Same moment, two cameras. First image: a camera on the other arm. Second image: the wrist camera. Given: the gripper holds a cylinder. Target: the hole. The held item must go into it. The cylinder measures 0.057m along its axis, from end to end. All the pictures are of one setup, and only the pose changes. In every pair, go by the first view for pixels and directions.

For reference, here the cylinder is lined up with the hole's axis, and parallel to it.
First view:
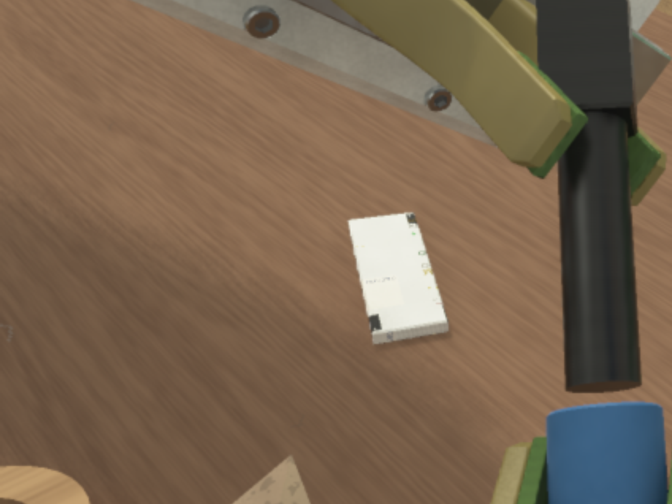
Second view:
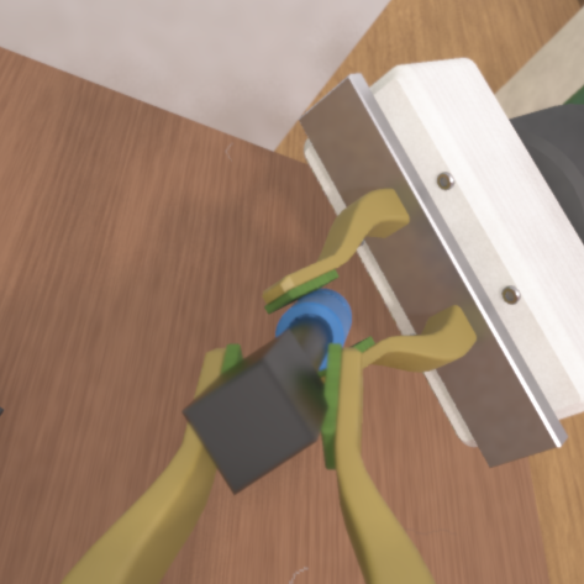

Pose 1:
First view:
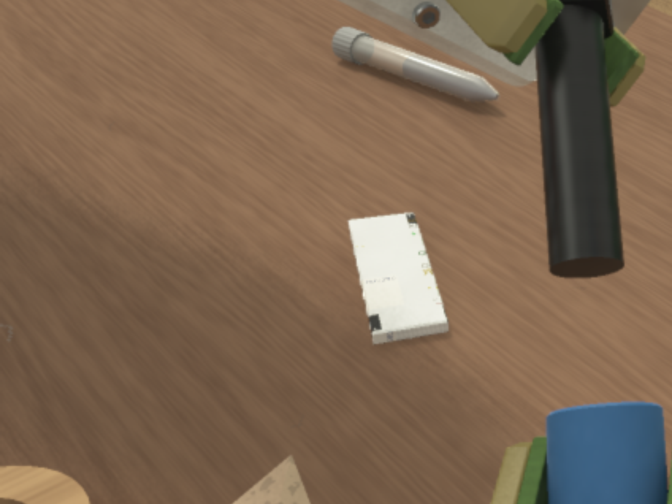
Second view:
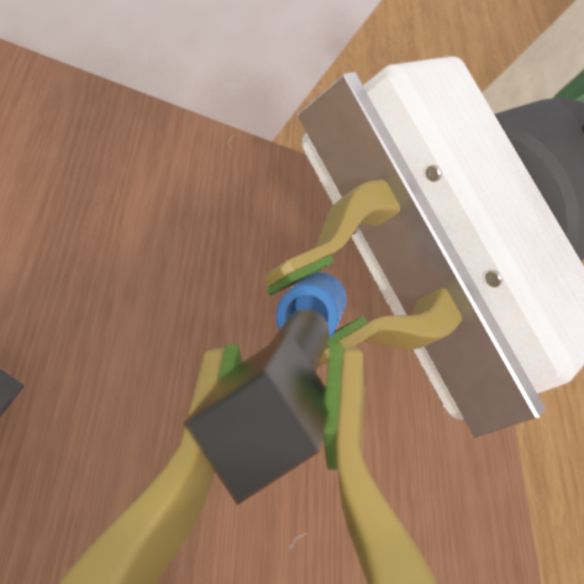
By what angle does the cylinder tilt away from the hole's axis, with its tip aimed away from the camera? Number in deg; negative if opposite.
-1
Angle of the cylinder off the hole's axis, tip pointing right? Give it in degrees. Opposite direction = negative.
+2
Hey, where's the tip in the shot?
(587, 268)

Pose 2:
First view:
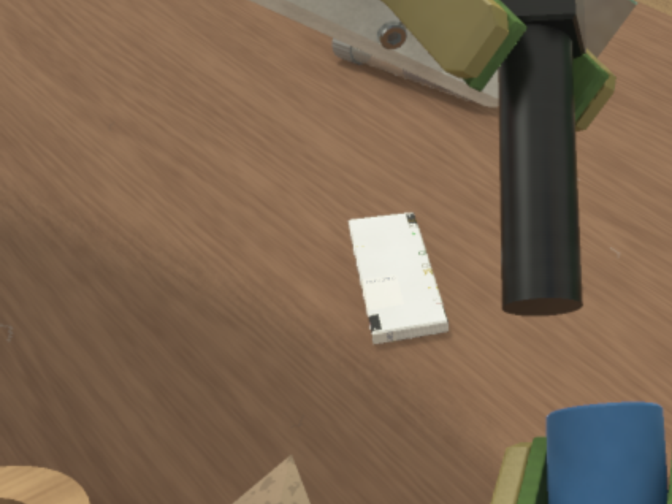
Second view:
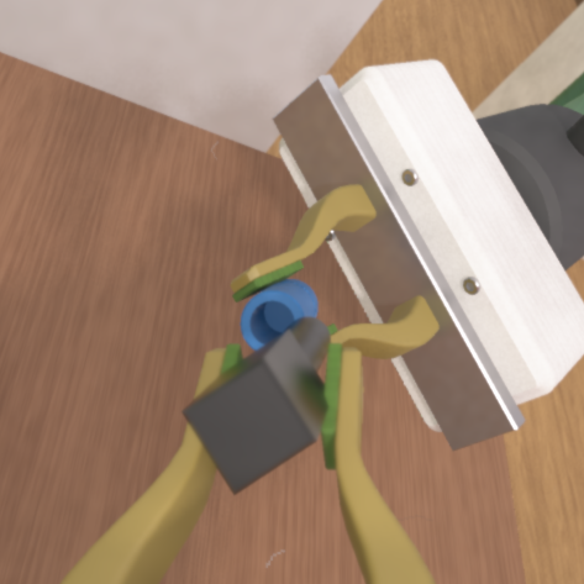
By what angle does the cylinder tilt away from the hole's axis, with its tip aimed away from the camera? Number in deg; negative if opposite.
0
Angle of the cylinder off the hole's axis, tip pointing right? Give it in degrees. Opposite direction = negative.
0
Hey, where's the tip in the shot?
(542, 307)

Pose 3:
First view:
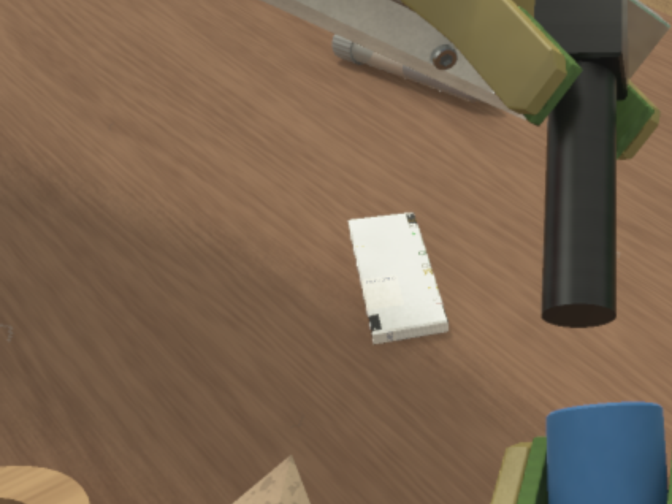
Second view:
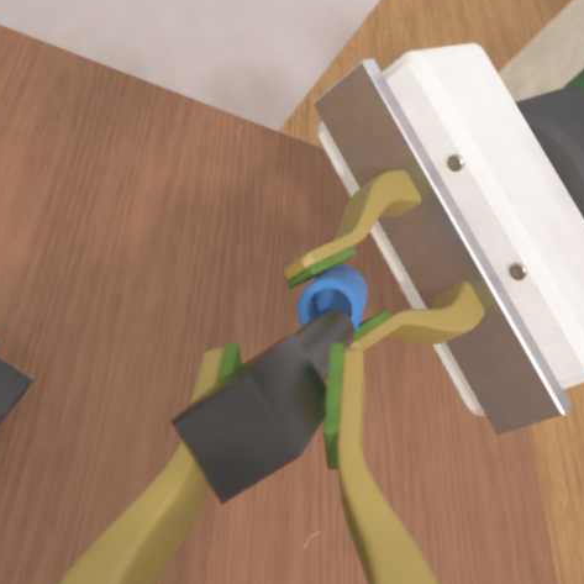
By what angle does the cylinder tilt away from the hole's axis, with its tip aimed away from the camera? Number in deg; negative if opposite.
-7
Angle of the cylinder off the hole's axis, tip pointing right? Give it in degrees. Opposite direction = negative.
-3
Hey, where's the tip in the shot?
(579, 316)
